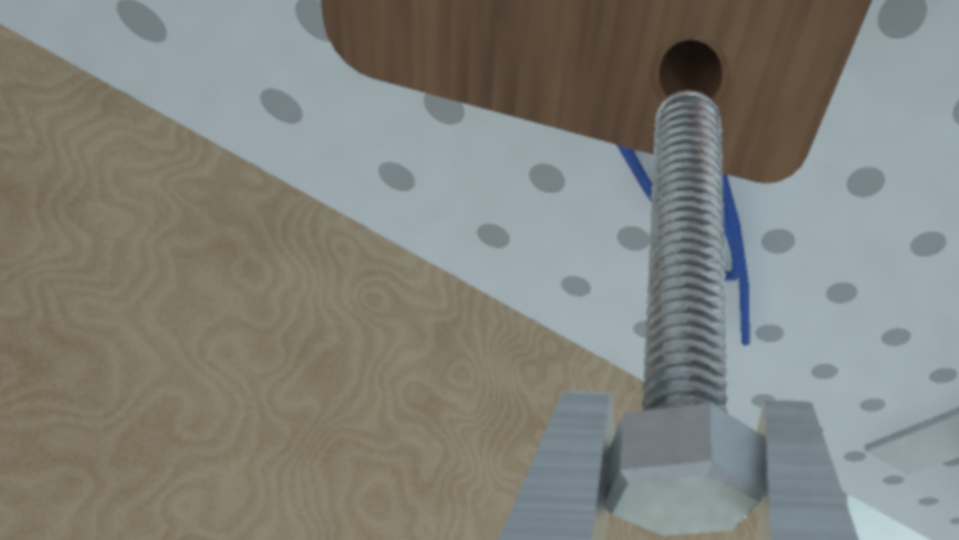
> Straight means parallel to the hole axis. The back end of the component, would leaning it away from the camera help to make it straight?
No

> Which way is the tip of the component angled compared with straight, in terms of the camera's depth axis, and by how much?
Toward the camera, 12°
